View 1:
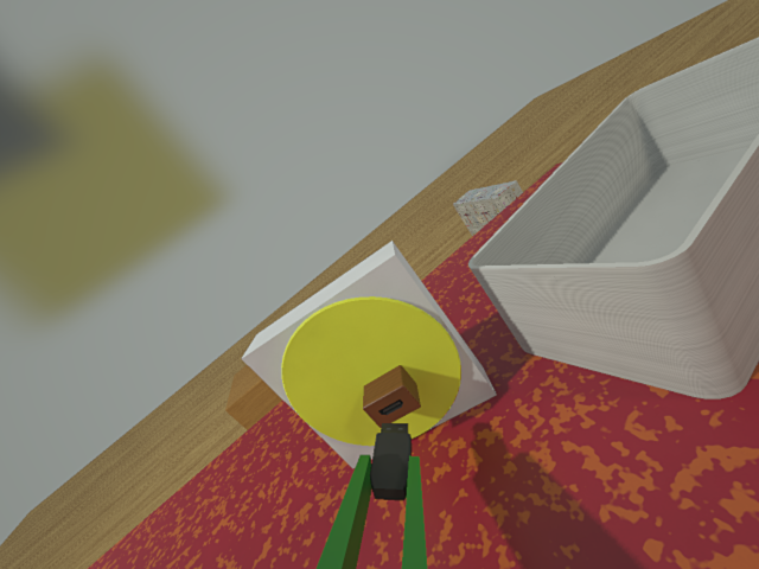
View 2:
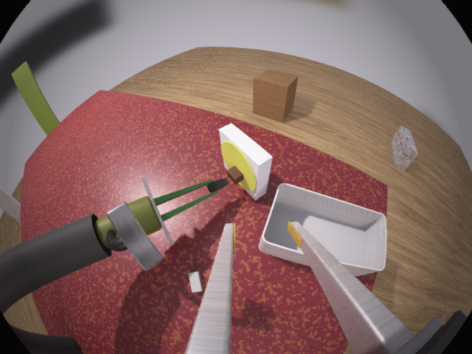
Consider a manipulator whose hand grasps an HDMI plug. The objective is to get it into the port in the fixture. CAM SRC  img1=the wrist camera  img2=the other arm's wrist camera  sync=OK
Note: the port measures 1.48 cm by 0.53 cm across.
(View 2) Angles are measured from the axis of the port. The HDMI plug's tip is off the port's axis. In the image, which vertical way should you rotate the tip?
Up
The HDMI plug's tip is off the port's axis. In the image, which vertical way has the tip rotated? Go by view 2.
Down
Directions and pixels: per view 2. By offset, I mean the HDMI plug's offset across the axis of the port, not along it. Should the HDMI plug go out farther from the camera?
No
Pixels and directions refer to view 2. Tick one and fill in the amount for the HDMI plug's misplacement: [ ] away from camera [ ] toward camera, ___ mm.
Away from camera, 4.2 mm
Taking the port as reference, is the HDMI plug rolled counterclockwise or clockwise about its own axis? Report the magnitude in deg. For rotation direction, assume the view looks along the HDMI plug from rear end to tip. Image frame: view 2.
clockwise, 29°
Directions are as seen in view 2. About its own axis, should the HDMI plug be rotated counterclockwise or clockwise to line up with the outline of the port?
counterclockwise
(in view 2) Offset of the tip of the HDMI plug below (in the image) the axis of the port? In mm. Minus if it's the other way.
1.3
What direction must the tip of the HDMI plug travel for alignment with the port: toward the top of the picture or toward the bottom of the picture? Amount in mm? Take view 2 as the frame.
up, 1.3 mm
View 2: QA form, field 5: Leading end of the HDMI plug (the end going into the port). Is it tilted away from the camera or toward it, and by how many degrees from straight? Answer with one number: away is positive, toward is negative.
3°
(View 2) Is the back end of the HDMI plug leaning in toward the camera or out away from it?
toward
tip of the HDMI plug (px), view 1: (395, 426)
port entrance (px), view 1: (391, 408)
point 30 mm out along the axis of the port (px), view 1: (394, 454)
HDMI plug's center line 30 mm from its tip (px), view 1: (390, 475)
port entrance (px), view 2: (231, 177)
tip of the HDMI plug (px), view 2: (227, 180)
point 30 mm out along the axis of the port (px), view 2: (217, 185)
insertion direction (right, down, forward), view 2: [0.81, -0.50, 0.31]
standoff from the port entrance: 8.9 mm
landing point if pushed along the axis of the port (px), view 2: (230, 178)
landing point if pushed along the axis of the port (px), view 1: (394, 413)
